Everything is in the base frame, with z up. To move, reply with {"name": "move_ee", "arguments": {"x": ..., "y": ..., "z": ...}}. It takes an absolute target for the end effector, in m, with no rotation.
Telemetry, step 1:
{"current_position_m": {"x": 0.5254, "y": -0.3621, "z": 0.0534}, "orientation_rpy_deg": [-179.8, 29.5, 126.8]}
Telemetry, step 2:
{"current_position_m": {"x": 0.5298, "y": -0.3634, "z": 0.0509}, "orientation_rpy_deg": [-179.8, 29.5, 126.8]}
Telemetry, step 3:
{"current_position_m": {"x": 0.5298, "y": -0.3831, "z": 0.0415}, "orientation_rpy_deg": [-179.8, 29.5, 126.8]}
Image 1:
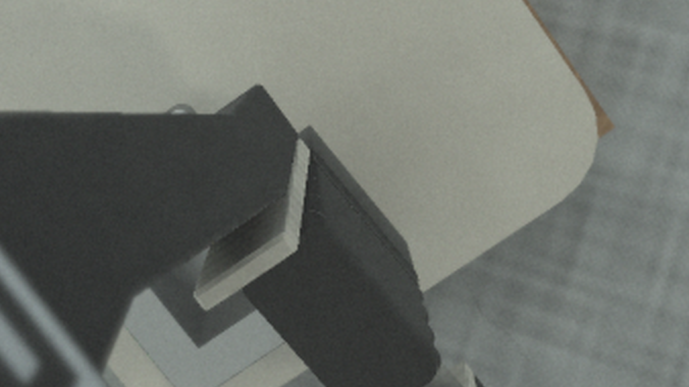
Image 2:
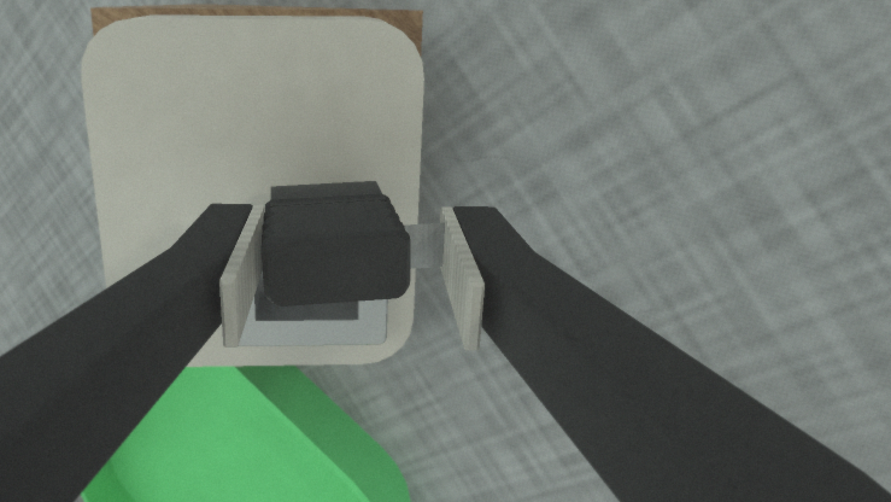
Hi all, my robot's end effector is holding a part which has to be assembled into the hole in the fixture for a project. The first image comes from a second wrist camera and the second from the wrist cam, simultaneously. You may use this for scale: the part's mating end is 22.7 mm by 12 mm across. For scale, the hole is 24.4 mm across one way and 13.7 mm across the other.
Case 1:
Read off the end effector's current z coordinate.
0.0415 m
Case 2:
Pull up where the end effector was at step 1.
{"x": 0.5254, "y": -0.3621, "z": 0.0534}
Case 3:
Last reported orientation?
[-179.8, 29.5, 126.8]
